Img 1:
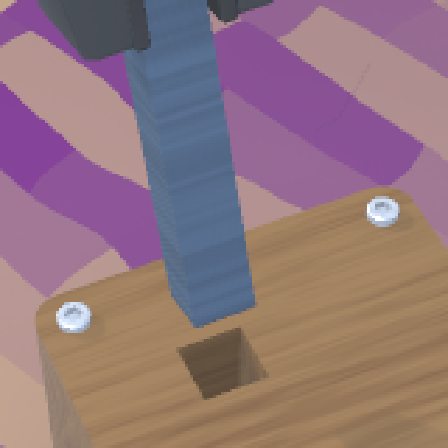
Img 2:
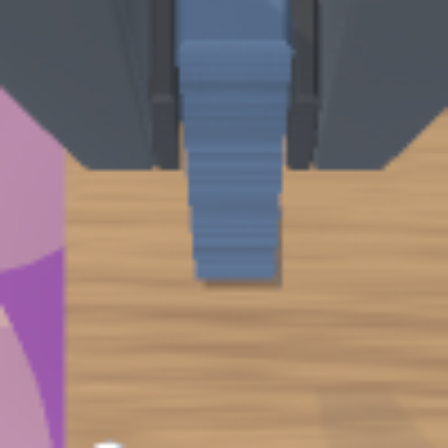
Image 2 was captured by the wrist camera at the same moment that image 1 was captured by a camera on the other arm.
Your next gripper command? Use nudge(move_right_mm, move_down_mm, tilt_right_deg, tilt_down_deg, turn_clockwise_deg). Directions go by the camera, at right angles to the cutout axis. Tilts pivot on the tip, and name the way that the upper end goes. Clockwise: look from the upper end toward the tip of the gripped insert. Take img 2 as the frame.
nudge(1.2, 0.0, 1, 17, 0)
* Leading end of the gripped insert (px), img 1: (213, 304)
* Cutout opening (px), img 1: (222, 362)
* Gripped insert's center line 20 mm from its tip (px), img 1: (190, 176)
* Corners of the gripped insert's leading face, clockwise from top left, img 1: (177, 299), (228, 281), (250, 308), (198, 327)
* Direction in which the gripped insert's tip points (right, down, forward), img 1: [0.15, 0.77, 0.62]
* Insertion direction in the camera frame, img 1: [0.02, 0.58, 0.81]
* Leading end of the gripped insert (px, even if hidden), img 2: (234, 244)
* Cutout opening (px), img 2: (243, 248)
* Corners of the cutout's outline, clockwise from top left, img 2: (202, 207), (283, 208), (283, 288), (202, 288)
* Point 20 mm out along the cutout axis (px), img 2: (247, 242)
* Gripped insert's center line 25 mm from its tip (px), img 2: (234, 158)
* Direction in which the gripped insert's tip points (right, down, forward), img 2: [0.00, 0.26, 0.96]
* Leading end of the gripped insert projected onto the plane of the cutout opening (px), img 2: (232, 248)
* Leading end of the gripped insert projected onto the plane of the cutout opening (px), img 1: (214, 365)
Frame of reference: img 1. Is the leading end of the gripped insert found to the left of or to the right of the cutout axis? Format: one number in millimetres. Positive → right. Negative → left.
-1
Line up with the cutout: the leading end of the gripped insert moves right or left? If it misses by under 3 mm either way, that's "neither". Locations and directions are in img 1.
neither
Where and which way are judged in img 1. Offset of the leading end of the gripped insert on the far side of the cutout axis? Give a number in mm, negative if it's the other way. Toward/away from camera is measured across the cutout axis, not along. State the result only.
0
